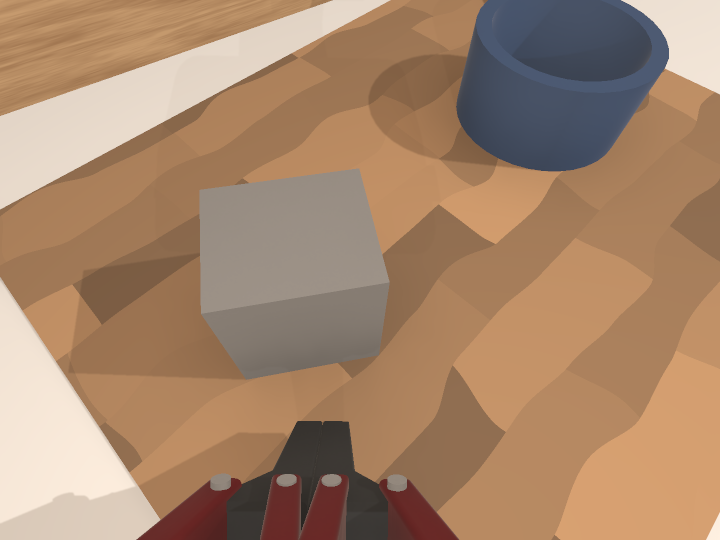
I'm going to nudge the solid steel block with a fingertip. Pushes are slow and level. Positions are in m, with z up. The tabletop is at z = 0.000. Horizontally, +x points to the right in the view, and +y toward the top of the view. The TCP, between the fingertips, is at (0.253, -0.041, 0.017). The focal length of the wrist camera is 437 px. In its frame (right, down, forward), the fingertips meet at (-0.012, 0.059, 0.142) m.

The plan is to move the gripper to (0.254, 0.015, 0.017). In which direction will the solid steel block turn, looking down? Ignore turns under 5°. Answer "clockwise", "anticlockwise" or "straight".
anticlockwise

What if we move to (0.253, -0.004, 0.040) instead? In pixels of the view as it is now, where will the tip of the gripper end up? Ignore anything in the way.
(323, 315)

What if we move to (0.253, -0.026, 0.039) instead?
(320, 385)

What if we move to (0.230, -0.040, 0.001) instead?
(261, 455)

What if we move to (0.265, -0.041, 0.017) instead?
(359, 449)
